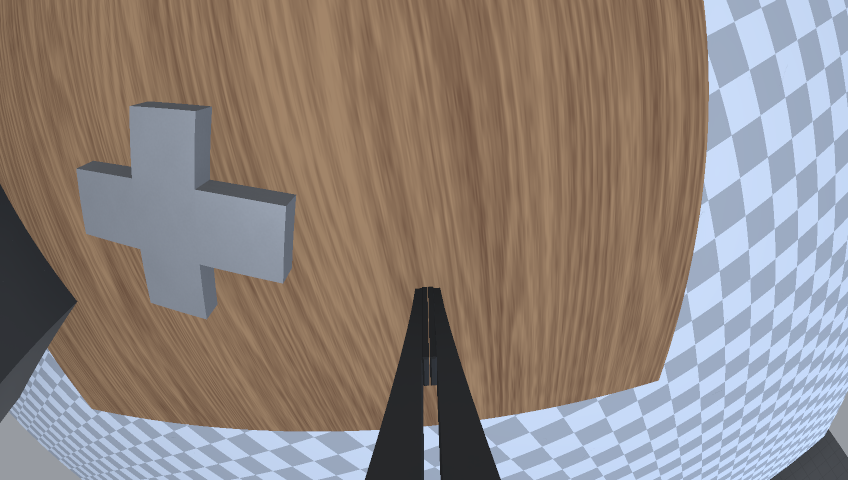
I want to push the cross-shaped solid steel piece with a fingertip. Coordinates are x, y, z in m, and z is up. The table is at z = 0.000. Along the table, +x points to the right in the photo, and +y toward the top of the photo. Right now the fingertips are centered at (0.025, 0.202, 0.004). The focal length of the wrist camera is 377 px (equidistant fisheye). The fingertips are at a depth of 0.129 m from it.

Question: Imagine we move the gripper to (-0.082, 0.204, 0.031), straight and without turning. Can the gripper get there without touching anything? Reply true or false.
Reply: true
